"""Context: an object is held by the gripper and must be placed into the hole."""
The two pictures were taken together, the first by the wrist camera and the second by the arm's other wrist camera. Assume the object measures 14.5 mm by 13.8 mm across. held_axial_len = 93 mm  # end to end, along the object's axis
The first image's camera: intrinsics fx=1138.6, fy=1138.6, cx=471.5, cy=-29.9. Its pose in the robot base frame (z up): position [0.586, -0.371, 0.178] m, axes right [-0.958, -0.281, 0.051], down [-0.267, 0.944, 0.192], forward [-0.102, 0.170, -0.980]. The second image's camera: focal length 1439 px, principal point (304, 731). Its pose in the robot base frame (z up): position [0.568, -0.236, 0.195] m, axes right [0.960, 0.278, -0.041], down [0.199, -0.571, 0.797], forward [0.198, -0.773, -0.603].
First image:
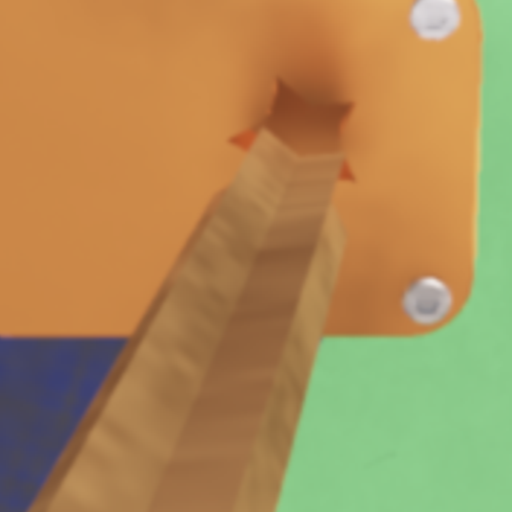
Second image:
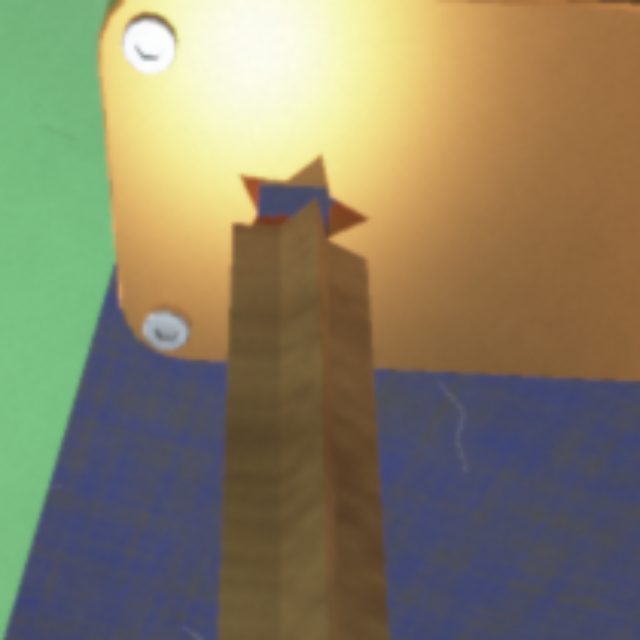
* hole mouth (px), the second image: (297, 215)
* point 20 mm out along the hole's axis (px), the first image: (277, 212)
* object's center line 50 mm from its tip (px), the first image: (161, 495)
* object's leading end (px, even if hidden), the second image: (293, 254)
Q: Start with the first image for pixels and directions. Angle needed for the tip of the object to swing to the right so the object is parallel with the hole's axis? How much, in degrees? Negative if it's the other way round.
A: -3
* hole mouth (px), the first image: (298, 141)
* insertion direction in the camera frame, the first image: [-0.05, -0.19, 0.98]
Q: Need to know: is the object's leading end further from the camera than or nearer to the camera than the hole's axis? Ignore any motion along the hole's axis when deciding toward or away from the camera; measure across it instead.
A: further
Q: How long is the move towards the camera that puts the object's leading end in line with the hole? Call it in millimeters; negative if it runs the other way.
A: +1.8
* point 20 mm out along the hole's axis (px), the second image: (288, 330)
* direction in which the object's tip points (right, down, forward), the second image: [-0.01, -0.80, 0.60]
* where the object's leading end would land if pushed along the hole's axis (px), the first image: (298, 157)
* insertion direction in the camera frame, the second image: [0.04, -0.80, 0.60]
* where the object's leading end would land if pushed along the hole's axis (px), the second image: (297, 200)
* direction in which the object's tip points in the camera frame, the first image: [0.00, -0.19, 0.98]
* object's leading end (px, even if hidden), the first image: (289, 190)
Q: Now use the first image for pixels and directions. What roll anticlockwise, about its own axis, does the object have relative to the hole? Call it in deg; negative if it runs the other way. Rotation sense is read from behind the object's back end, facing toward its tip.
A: +2
